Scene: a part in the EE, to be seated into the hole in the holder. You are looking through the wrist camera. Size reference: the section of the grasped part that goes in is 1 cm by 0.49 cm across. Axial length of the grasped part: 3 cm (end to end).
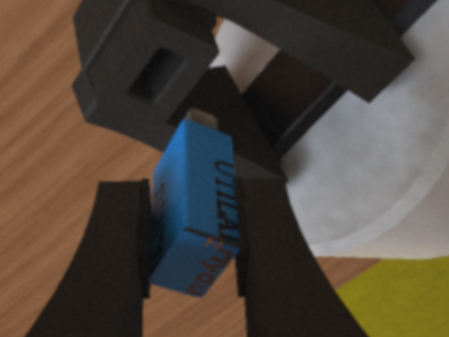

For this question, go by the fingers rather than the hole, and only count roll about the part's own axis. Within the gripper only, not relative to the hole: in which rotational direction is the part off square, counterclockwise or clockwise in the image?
Clockwise

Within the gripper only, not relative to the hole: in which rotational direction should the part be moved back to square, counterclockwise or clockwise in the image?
Counterclockwise

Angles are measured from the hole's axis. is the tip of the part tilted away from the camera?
yes

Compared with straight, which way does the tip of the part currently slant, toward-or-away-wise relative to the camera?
Away from the camera

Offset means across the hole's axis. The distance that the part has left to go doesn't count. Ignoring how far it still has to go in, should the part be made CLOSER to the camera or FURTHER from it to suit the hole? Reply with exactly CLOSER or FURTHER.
CLOSER

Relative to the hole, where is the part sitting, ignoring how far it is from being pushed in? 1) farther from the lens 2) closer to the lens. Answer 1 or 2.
1

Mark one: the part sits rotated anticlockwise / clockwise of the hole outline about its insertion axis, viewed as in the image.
anticlockwise

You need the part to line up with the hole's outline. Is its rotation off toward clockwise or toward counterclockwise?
It's off toward counterclockwise.

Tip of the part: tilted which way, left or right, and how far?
9° to the right

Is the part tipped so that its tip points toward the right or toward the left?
Its tip points toward the right.

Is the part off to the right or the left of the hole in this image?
The right

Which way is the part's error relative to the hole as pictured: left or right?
Right
